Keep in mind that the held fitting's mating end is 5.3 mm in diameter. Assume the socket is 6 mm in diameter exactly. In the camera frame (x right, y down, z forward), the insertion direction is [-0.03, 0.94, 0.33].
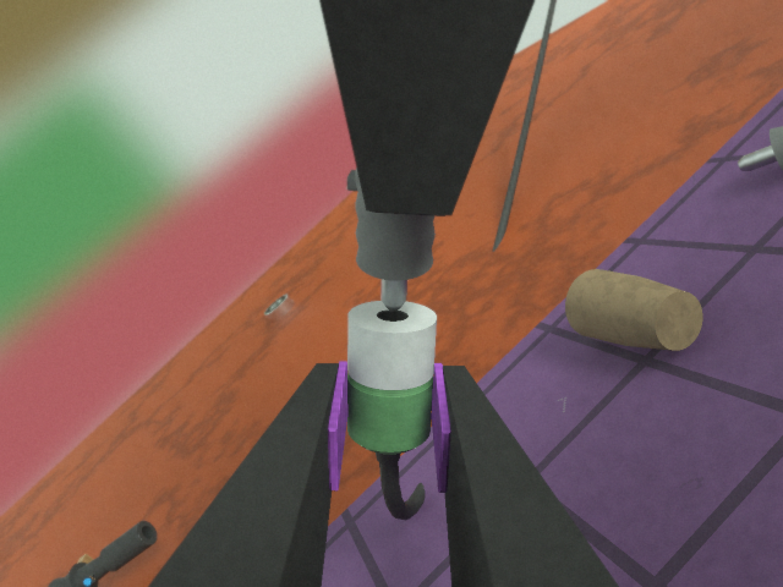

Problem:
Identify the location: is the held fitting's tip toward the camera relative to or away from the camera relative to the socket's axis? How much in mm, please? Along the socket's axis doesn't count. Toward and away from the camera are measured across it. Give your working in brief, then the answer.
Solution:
Tip at (393, 305), socket at (392, 315)
Gap along the axis ≈ 2.2 mm
Pushed straight in, it lands at (393, 315)
Its miss has a component of 0.0 px toward the camera
Scale that way ≈ 1.81 px/mm
Offset = 0.0 / 1.81 = 0.0 mm
Final answer: 0.0 mm

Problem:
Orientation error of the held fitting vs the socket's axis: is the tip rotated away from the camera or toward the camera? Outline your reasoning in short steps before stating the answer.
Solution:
If it were straight, the held fitting would be seen about 70° from end-on
It's seen about 53° from end-on
Its rear end leans 70 - 53 = 17° toward the camera, so its tip points away from the camera
Final answer: Away
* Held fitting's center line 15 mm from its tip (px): (395, 241)
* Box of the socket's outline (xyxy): [377, 310, 407, 321]
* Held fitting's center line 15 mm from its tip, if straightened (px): (395, 232)
